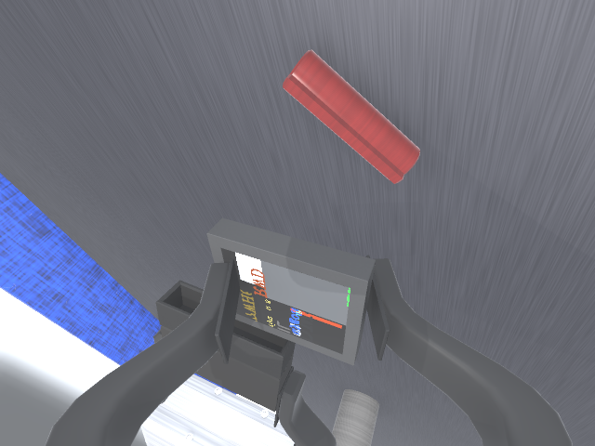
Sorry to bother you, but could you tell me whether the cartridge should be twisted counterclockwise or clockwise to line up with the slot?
Counterclockwise

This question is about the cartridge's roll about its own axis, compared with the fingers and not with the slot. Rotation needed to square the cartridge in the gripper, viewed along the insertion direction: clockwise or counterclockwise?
Counterclockwise

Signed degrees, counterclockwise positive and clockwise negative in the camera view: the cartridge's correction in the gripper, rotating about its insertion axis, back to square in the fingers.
25°

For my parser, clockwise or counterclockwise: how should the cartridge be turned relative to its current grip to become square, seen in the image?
counterclockwise

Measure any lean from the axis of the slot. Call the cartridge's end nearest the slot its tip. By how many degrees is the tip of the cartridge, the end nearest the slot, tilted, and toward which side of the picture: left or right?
8° to the right

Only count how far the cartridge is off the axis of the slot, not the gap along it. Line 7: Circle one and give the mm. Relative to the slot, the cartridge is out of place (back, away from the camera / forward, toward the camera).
Forward, toward the camera, 11 mm

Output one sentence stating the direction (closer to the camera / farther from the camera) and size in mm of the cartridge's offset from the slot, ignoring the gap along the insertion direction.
The cartridge is 11 mm closer to the camera.

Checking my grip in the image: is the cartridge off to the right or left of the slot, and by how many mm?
Right, 28 mm

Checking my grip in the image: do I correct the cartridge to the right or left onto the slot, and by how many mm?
Left, 28 mm

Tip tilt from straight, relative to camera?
5° away from the camera.

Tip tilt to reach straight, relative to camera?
5° toward the camera.
